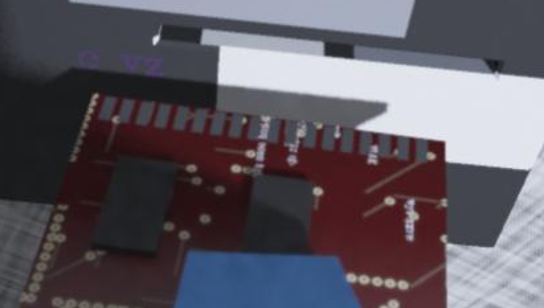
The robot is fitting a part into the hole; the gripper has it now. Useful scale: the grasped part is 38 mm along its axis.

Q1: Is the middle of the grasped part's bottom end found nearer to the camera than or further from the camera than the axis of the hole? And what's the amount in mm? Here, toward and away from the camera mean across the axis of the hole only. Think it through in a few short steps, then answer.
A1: Leading end at (268, 121), hole at (329, 52)
Gap along the axis ≈ 9.8 mm
Pushed straight in, it lands at (272, 64)
Its miss has a component of 13.3 px further from the camera
Scale that way ≈ 7.17 px/mm
Offset = 13.3 / 7.17 = 1.9 mm
Final answer: 1.9 mm further
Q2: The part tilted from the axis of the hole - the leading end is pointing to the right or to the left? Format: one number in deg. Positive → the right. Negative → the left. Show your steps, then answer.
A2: Leading end at (268, 121)
10 mm back along its center line: (257, 186)
If it were straight, that would be at (264, 187)
The difference has a component of 6.9 px to the left
At about 9.72 px/mm, that's 6.9 / 9.72 = 0.7 mm
Its back end leans asin(0.7 / 10) = 4° that way, so its leading end points to the right
Final answer: 4
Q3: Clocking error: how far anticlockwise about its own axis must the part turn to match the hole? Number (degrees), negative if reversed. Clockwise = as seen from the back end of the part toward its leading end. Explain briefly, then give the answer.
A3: Across its leading end, its midline runs from (95, 98) to (443, 144)
Matched to the hole, that would run from (95, 95) to (442, 148)
So it's rolled about 1° anticlockwise
Final answer: -1
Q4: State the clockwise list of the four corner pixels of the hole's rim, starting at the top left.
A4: (158, 27), (500, 63), (494, 77), (158, 42)
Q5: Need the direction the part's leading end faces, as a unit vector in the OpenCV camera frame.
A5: [0.12, -0.80, 0.59]
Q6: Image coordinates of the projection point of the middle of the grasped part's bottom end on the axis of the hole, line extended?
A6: (328, 110)
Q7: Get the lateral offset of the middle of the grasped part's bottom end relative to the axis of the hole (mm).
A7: 6.7
